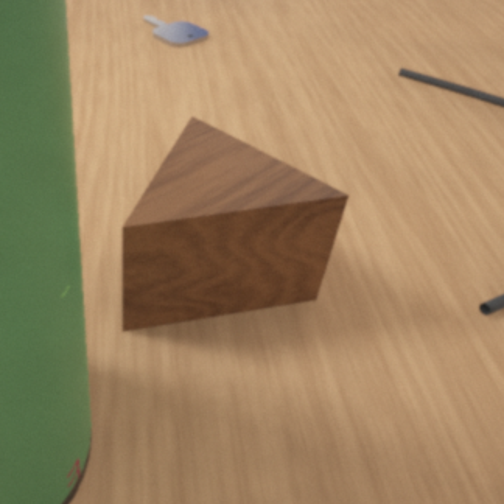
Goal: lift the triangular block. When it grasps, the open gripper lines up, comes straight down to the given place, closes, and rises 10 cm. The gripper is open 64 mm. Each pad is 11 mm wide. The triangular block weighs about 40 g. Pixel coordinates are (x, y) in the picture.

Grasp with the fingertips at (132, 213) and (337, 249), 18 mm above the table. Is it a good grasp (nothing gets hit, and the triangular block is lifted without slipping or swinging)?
Yes
